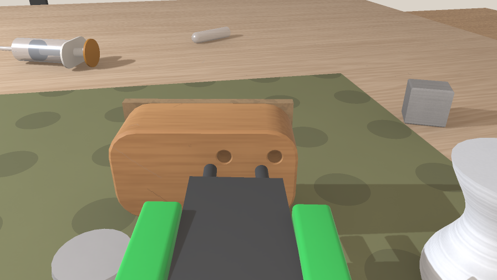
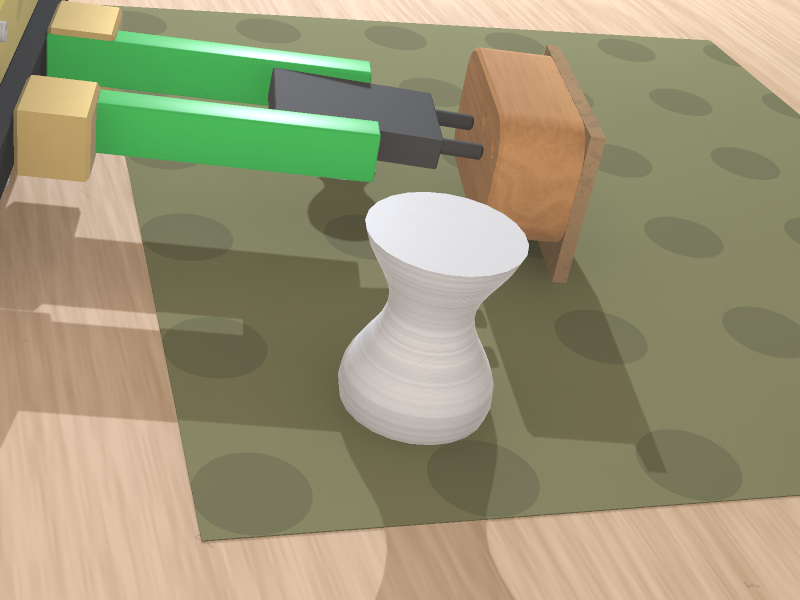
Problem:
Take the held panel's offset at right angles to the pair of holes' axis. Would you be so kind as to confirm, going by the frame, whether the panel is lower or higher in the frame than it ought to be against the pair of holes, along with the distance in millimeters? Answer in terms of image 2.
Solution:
Lower, 1.3 mm

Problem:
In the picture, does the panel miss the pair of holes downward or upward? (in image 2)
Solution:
It misses downward in the picture.

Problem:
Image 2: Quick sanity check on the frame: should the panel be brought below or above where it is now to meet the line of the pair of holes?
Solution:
Above

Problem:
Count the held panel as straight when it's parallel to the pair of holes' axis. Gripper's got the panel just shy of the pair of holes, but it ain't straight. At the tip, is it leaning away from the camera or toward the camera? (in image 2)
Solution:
Away

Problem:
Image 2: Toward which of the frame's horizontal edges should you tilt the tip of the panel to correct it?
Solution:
Toward the top edge

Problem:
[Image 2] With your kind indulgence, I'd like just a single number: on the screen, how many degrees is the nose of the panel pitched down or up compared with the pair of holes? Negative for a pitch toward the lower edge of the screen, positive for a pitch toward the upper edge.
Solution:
-2°

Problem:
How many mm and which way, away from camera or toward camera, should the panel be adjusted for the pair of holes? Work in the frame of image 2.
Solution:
5.5 mm toward the camera.

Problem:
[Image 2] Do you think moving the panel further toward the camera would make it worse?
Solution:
No
